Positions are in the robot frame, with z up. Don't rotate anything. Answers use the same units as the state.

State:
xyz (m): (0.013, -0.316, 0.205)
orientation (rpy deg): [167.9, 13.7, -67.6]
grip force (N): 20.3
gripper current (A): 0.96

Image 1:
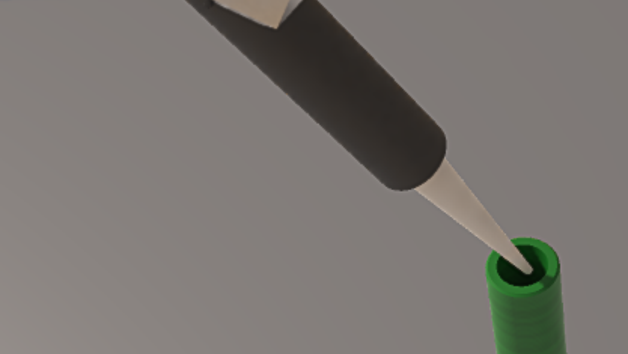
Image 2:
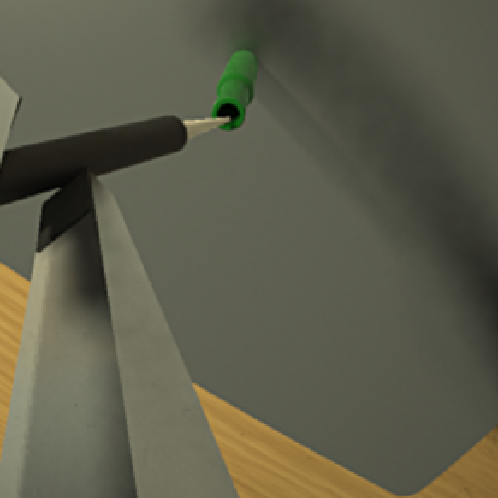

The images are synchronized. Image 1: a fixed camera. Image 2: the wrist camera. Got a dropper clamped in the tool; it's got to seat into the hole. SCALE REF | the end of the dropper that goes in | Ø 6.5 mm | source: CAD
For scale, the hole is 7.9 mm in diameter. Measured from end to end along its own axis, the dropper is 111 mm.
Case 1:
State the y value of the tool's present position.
-0.316

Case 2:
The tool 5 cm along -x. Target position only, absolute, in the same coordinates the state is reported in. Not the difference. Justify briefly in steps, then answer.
Now at (0.013, -0.316, 0.205)
Move by (-0.050, 0.000, 0.000)
x: 0.013 - 0.050 = -0.037
y: -0.316 + 0.000 = -0.316
z: 0.205 + 0.000 = 0.205
Answer: (-0.037, -0.316, 0.205)
